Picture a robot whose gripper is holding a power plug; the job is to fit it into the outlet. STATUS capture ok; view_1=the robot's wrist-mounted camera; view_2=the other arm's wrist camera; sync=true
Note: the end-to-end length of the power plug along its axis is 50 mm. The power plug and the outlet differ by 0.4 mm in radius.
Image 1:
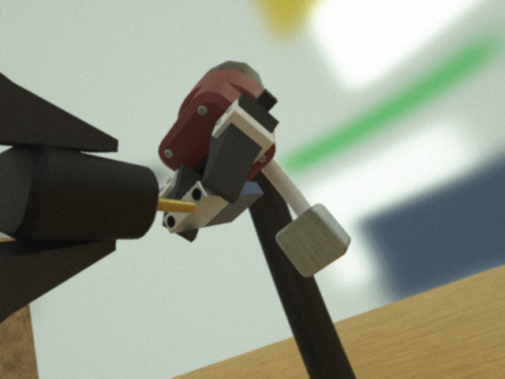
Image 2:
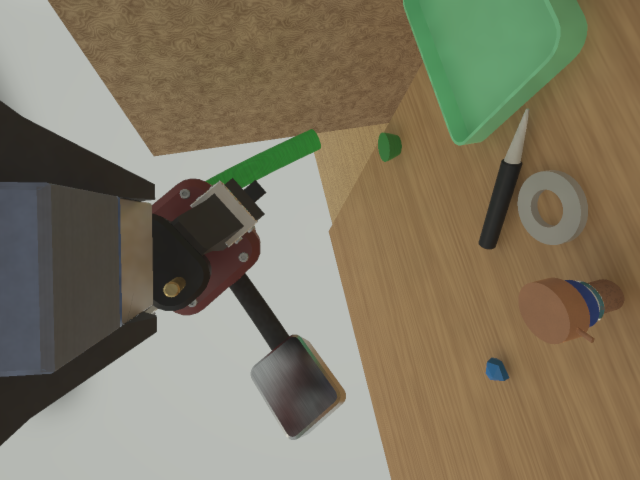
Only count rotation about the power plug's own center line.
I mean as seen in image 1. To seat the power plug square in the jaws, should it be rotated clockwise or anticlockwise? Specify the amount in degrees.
0°
